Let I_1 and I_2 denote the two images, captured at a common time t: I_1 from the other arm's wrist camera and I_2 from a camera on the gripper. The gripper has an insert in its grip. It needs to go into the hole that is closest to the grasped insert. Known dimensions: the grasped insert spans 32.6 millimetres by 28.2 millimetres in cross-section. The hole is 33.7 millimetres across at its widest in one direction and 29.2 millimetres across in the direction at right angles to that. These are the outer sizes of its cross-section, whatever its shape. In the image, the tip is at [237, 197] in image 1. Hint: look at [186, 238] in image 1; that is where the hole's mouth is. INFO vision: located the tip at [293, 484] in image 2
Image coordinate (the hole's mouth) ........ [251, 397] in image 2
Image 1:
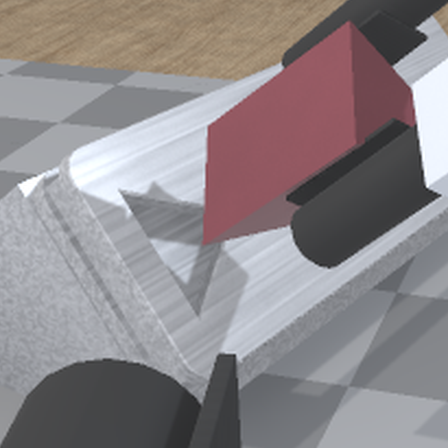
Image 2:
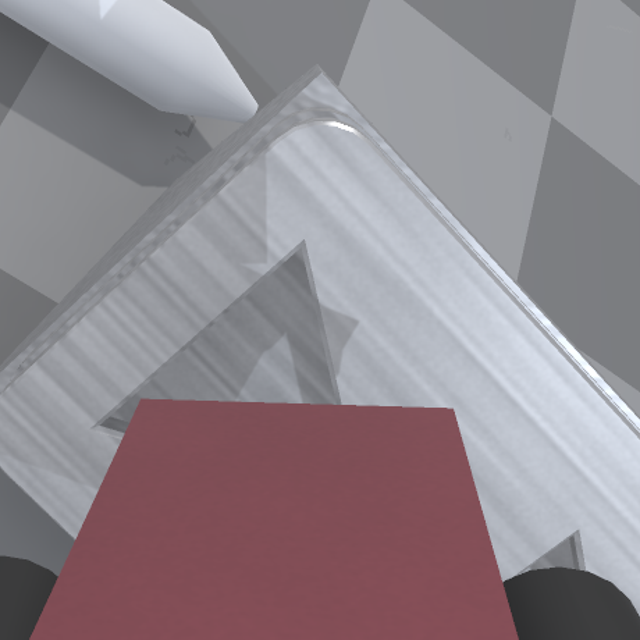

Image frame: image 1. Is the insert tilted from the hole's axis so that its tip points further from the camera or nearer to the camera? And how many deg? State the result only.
further, 2 degrees
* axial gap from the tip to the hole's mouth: 14.9 mm
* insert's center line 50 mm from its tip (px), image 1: [382, 98]
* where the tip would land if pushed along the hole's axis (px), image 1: [199, 226]
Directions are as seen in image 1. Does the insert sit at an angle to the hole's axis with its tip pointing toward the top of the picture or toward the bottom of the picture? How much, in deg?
up, 2 degrees
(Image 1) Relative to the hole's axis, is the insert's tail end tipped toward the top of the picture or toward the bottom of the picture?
down
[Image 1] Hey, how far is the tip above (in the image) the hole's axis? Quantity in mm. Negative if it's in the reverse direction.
0.4
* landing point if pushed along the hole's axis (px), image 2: [292, 427]
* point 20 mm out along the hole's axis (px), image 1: [237, 199]
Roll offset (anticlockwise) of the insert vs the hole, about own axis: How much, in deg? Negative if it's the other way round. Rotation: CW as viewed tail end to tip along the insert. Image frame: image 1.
-42
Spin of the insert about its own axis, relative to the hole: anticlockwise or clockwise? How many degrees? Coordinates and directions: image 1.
clockwise, 42 degrees
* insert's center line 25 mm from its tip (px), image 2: [282, 626]
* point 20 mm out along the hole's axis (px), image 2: [246, 473]
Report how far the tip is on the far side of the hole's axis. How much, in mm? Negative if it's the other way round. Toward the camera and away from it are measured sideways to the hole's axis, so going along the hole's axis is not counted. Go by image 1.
6.1
